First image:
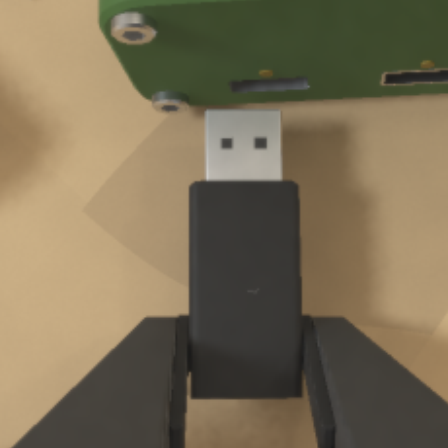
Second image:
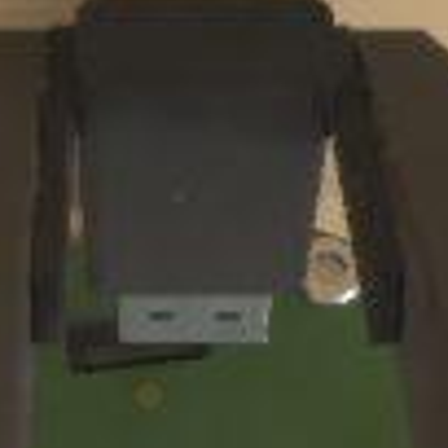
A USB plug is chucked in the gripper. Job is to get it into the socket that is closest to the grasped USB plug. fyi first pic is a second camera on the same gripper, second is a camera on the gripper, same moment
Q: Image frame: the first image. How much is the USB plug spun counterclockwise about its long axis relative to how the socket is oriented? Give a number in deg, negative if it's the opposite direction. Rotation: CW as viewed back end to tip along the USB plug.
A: -7

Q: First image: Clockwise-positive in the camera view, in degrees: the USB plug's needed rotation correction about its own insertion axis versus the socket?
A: -7°

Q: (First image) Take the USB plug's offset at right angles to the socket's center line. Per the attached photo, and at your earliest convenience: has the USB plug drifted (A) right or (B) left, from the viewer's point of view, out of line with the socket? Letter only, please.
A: B
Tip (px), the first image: (242, 113)
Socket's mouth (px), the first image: (268, 85)
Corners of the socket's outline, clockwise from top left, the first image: (228, 81), (307, 76), (308, 88), (231, 92)
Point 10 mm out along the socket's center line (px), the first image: (269, 144)
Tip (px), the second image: (192, 317)
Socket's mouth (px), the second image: (140, 337)
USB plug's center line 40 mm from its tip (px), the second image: (203, 78)
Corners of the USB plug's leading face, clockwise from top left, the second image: (119, 292), (263, 291), (265, 343), (119, 343)
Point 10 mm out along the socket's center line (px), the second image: (140, 289)
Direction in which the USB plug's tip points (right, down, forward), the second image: [0.01, 0.57, 0.82]
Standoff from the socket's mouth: 5.0 mm
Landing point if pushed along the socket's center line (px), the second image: (190, 340)
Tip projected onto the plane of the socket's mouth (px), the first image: (242, 84)
